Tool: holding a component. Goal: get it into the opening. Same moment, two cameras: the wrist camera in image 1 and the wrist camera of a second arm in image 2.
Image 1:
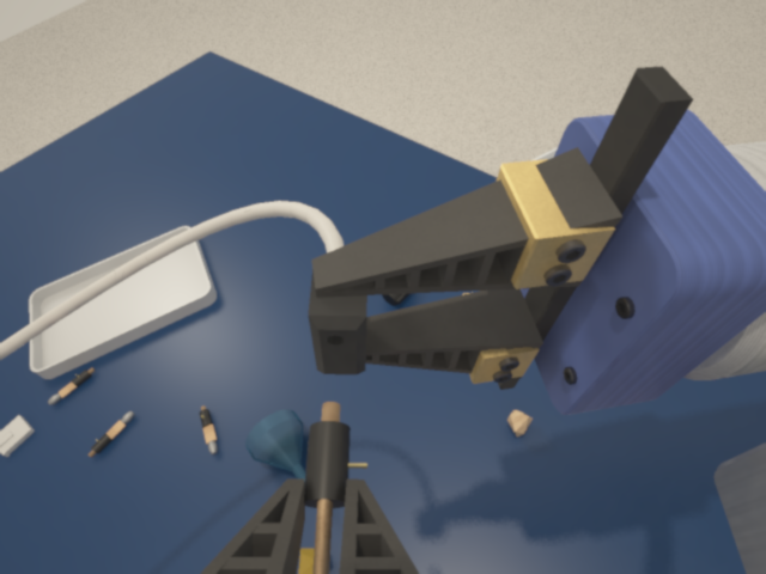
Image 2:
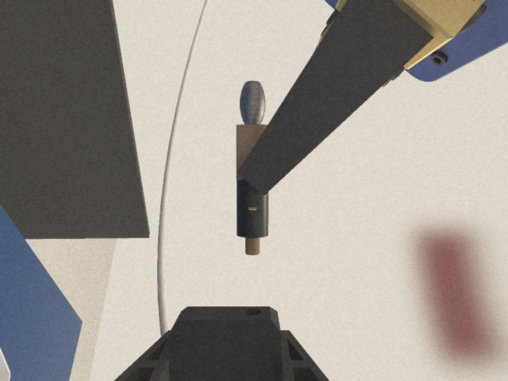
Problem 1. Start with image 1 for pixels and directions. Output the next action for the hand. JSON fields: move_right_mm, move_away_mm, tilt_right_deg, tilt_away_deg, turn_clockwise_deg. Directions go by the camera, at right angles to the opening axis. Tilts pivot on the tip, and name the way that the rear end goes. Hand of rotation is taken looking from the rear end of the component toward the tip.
{"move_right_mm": 0.0, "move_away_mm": 0.0, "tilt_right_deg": 0, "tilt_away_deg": 0, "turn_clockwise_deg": 0}
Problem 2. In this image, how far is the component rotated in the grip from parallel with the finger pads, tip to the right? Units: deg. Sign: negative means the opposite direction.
0
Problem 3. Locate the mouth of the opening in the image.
(335, 340)
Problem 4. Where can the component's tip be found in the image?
(331, 405)
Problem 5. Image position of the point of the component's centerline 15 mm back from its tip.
(326, 480)
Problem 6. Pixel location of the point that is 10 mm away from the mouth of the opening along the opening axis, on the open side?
(333, 381)
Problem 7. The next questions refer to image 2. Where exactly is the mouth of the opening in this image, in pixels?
(252, 311)
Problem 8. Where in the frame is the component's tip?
(252, 253)
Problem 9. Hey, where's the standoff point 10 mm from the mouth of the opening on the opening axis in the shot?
(252, 274)
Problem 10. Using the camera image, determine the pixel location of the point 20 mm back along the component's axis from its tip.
(252, 176)
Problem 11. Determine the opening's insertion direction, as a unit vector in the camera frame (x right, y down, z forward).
[0.00, 1.00, 0.04]
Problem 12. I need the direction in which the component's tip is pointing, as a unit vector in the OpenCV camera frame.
[0.00, 1.00, 0.04]
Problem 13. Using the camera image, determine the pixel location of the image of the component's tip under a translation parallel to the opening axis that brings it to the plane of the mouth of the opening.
(252, 311)
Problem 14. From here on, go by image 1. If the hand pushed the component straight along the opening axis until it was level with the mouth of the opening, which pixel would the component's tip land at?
(335, 340)
